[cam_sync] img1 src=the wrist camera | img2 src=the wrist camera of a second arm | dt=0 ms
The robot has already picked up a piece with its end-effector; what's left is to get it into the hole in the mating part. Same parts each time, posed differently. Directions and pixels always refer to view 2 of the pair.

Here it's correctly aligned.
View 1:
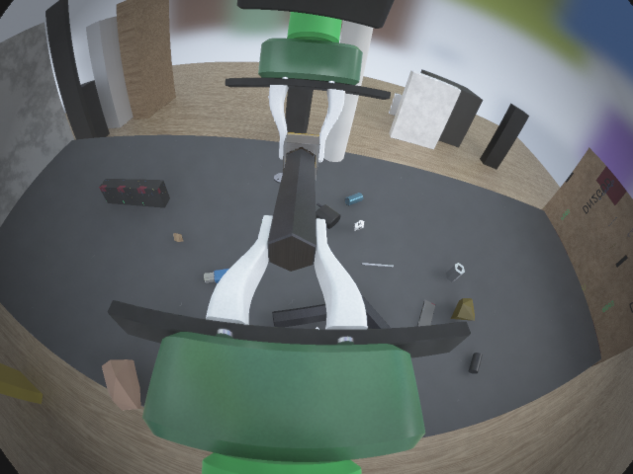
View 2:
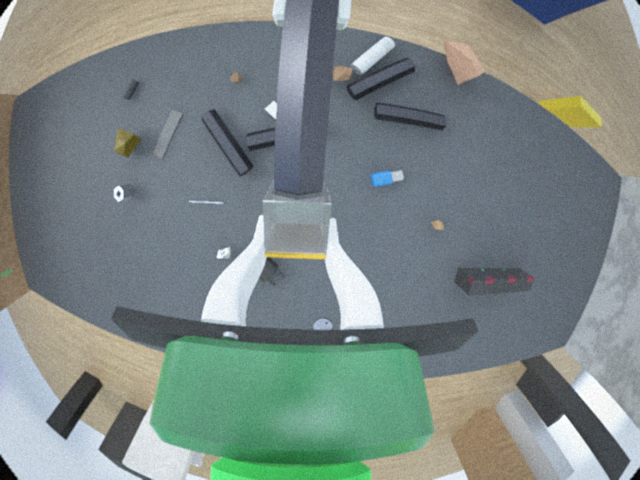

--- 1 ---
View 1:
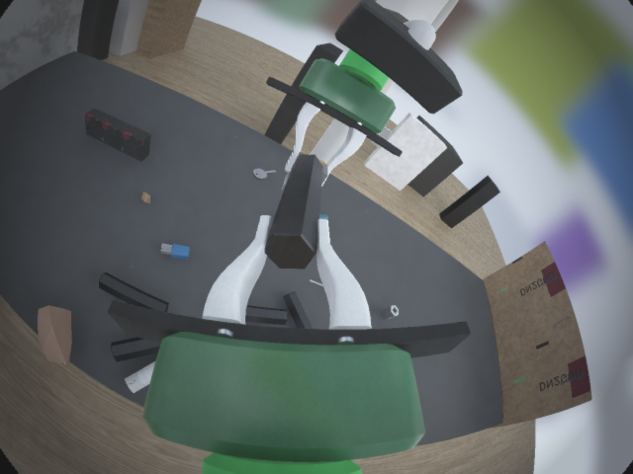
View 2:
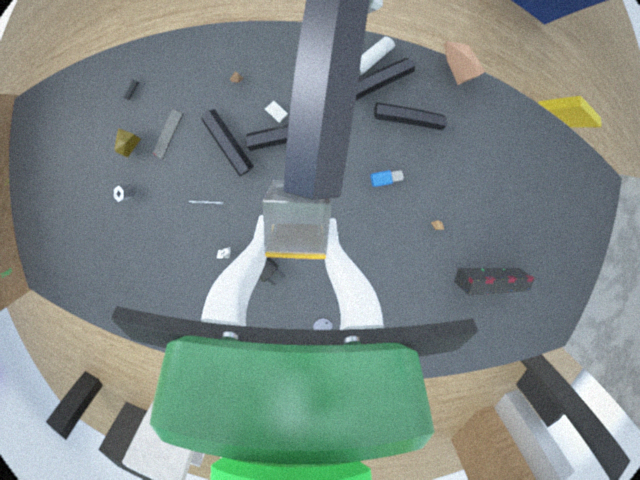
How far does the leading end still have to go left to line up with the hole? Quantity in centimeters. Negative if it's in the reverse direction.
0.51
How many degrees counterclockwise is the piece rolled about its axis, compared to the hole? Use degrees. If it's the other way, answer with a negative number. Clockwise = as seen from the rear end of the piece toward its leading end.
0
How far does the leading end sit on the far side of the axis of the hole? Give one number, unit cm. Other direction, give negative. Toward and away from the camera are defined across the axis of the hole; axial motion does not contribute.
-1.56
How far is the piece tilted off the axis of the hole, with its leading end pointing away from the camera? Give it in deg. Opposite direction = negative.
0
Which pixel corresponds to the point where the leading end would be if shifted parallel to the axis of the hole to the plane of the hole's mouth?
x=310, y=203

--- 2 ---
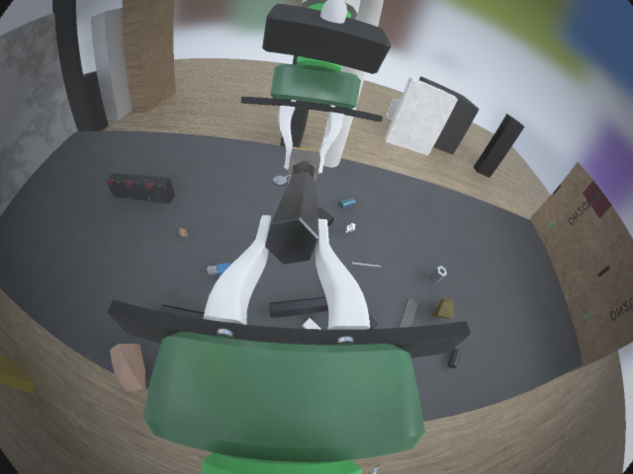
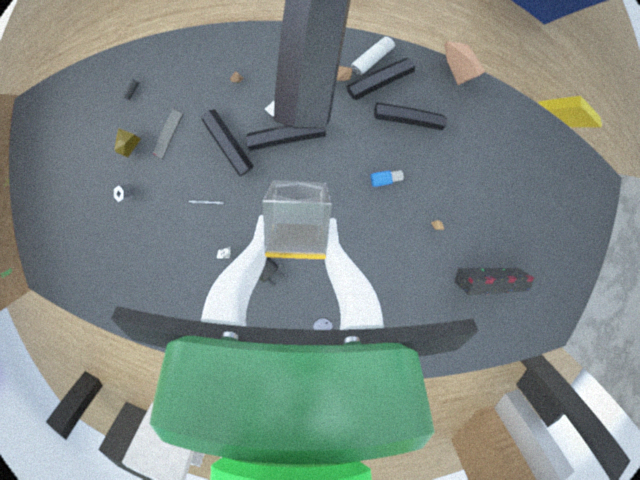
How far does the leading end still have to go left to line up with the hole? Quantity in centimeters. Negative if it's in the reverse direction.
0.01
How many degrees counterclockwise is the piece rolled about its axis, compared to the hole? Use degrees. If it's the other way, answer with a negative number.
-11
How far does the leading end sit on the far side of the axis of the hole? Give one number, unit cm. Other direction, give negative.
-0.44
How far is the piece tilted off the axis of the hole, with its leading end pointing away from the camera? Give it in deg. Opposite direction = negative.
15
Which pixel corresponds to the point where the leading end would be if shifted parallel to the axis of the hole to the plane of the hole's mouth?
x=298, y=193

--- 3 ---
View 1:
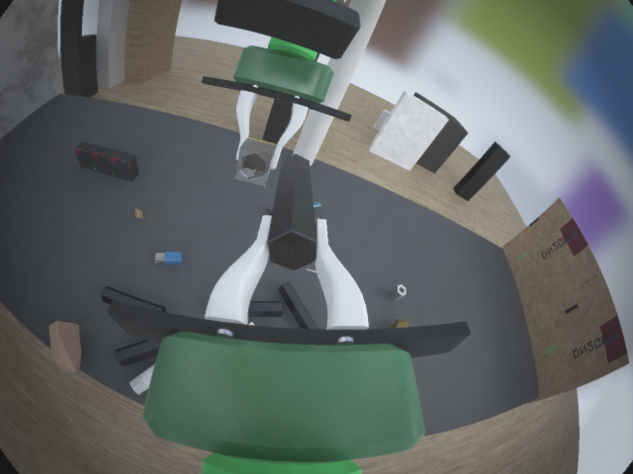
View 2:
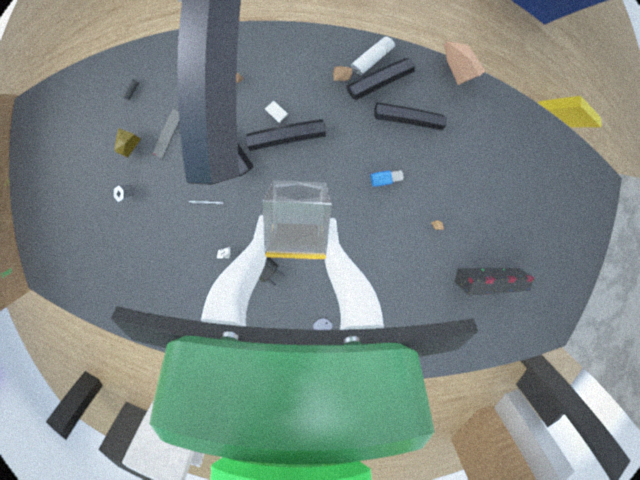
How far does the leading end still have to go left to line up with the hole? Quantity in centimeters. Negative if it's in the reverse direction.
-3.43
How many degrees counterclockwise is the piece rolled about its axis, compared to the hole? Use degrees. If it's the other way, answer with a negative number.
18
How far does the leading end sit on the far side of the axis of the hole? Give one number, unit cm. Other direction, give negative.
-0.69
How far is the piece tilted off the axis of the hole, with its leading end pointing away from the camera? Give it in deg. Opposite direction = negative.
4
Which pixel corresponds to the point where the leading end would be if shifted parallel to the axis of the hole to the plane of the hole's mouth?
x=215, y=198
